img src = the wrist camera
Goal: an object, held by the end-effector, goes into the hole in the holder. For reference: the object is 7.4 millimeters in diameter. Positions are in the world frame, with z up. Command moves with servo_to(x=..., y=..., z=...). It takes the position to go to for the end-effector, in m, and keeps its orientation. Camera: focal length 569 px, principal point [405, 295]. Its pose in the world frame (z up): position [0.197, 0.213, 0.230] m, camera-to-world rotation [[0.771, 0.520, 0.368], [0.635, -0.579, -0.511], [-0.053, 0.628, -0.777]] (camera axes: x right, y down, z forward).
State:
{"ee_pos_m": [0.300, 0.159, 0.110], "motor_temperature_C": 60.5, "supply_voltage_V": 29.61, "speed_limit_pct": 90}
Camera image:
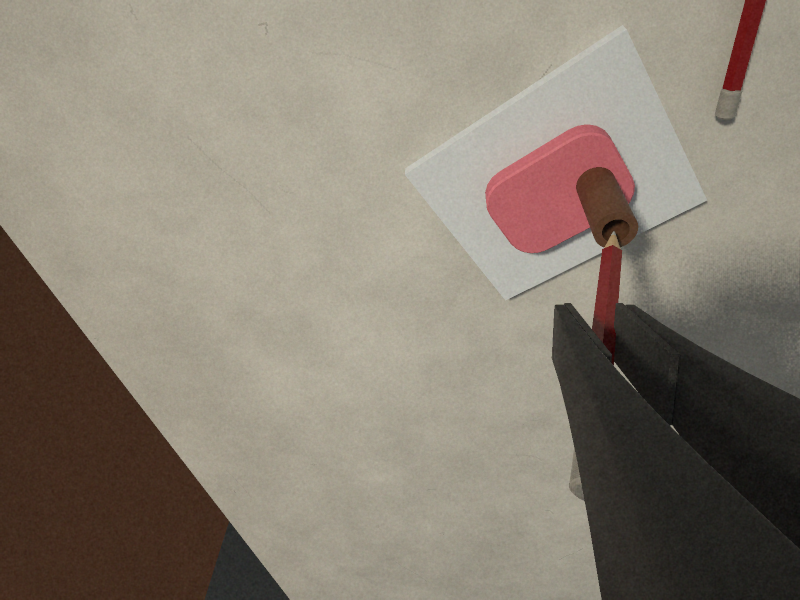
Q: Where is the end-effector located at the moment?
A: [0.300, 0.159, 0.110]
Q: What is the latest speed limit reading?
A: 90%
